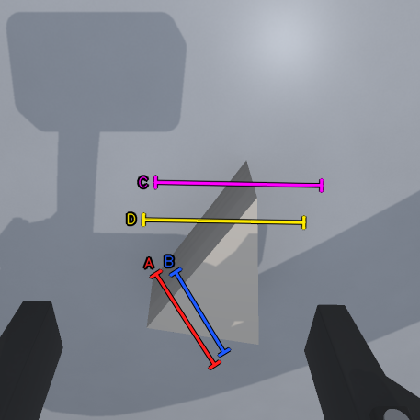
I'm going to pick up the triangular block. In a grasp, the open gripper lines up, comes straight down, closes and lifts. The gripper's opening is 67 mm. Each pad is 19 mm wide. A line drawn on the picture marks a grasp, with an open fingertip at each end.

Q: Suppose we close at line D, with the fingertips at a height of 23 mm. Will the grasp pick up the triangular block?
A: Yes
